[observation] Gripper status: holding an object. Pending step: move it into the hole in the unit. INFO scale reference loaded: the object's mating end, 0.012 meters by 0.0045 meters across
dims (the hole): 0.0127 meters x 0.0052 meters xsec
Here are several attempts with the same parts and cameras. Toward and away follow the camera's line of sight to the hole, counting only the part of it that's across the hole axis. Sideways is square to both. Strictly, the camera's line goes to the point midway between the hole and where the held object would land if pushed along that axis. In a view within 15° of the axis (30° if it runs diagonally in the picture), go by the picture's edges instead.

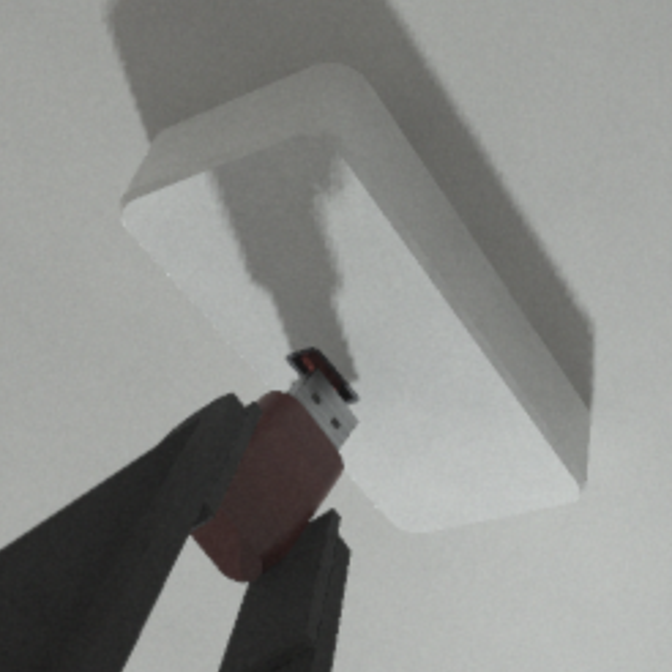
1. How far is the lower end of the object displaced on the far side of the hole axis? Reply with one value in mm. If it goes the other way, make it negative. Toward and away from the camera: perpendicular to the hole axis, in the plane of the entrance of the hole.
2.1

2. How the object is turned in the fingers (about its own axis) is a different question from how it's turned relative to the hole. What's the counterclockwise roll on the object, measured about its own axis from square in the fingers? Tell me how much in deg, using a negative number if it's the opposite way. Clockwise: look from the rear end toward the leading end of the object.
2

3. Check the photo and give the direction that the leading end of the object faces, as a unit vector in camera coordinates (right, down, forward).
[0.30, -0.41, 0.86]

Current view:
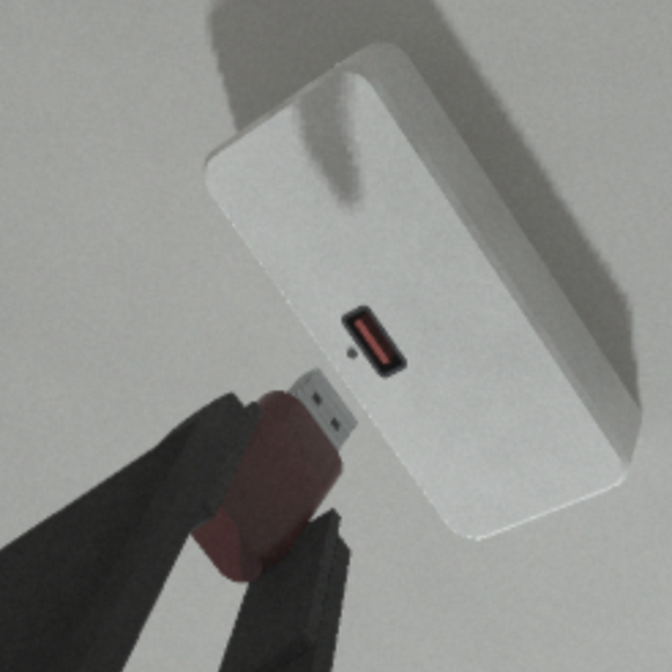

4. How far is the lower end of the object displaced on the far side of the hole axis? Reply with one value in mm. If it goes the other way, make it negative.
0.0

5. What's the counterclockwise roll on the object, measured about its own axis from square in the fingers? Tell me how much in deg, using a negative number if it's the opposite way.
0

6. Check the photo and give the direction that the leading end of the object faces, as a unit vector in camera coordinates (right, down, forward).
[0.30, -0.41, 0.86]

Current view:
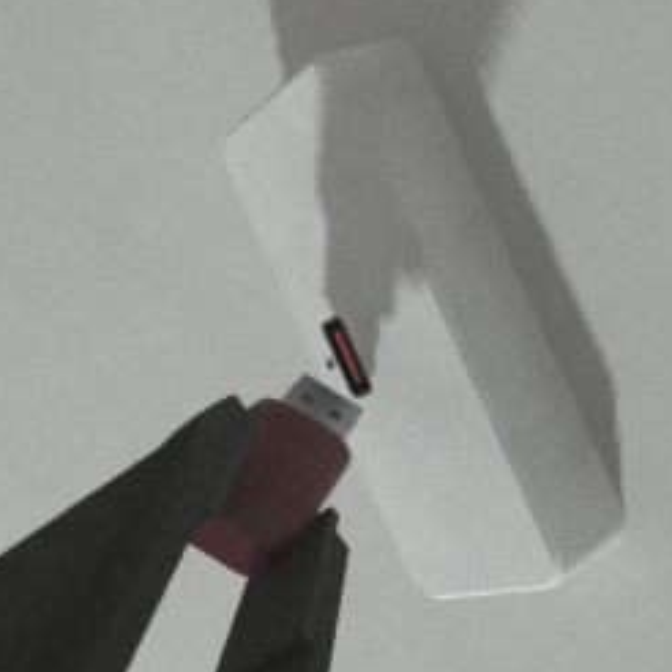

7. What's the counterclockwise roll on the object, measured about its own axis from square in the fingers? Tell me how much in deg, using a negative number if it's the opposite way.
29

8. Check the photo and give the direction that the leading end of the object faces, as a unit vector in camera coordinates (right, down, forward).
[0.30, -0.41, 0.86]

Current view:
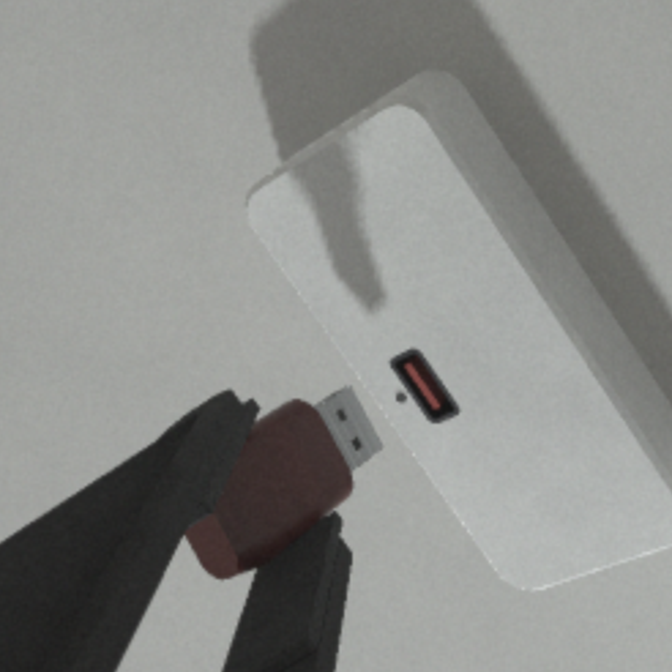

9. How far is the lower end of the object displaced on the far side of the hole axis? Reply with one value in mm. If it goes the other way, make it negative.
4.5

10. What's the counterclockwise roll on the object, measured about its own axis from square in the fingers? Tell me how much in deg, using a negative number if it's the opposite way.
0

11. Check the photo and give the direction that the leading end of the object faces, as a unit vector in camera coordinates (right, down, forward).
[0.49, -0.30, 0.82]

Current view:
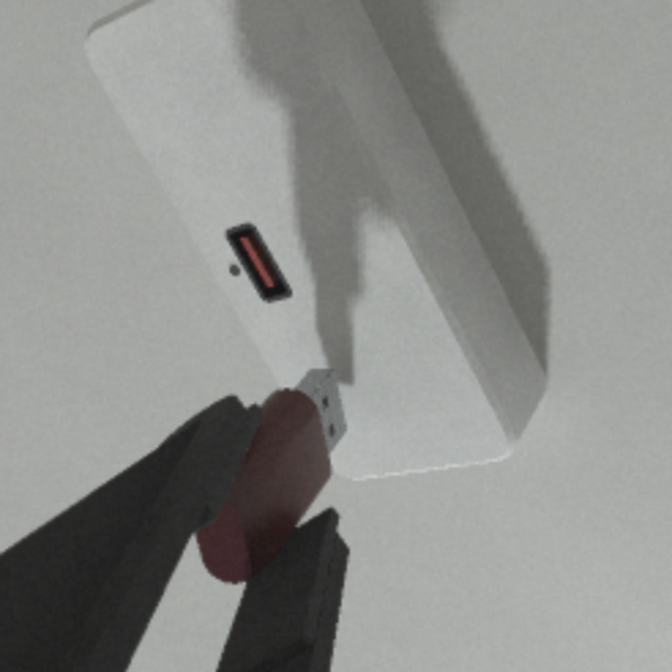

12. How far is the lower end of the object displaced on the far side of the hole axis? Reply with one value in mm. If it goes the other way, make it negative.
8.9

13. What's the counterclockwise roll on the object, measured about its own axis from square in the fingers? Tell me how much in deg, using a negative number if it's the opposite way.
-26

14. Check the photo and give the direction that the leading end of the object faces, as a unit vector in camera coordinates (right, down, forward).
[0.30, -0.41, 0.86]

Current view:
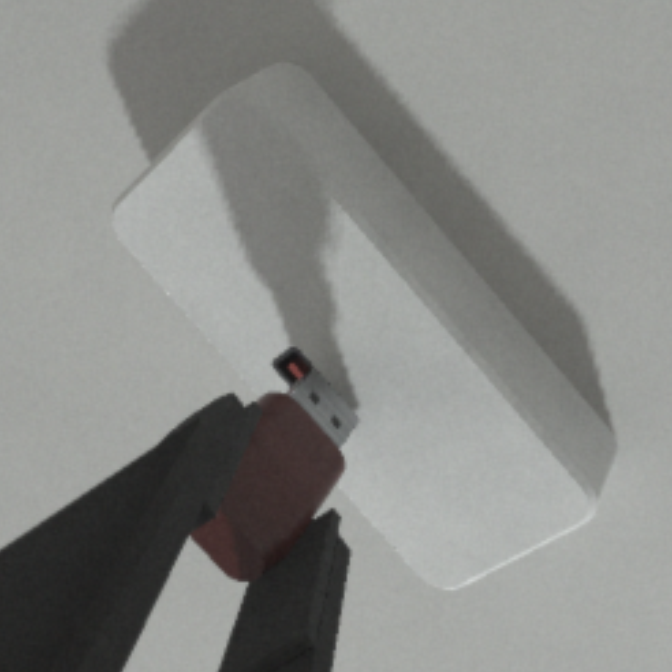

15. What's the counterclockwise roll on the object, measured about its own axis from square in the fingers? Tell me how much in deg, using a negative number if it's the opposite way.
7

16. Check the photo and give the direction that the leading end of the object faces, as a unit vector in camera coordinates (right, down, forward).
[0.30, -0.41, 0.86]
